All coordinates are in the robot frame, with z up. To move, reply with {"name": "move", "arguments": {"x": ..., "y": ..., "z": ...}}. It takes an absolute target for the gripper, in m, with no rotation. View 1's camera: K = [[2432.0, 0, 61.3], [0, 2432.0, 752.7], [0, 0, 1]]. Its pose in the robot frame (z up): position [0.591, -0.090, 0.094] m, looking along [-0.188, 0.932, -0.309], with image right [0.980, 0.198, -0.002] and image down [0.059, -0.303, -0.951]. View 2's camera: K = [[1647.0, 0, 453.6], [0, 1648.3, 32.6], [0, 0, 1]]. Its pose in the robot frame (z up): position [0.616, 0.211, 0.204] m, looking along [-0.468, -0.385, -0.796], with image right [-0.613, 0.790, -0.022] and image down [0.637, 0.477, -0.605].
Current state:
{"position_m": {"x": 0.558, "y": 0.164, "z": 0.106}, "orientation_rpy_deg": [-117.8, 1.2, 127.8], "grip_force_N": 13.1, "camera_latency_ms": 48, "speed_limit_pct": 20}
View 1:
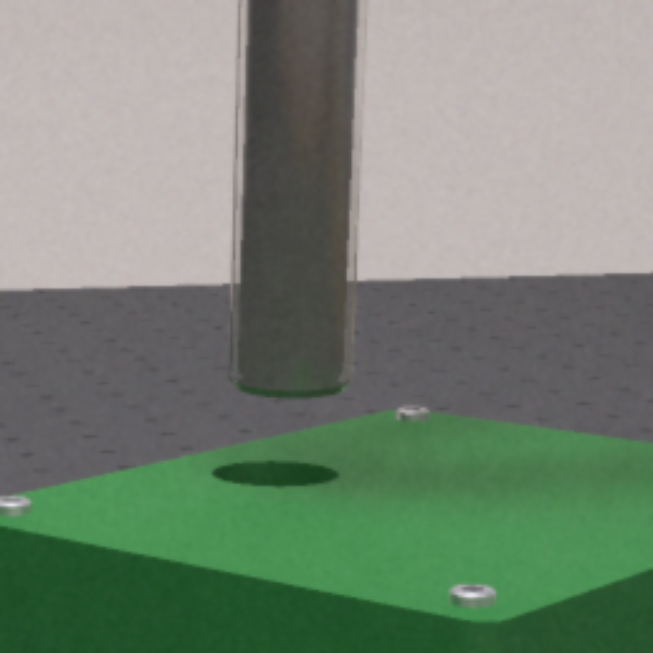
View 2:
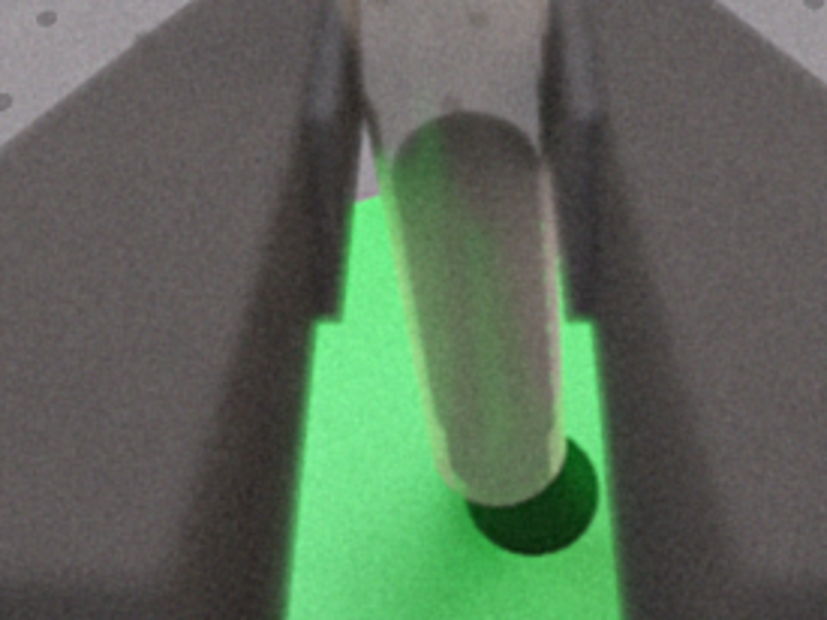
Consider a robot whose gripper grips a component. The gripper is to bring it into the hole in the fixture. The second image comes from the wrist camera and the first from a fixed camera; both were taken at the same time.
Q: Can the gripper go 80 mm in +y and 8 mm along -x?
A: {"name": "move", "arguments": {"x": 0.550, "y": 0.244, "z": 0.106}}
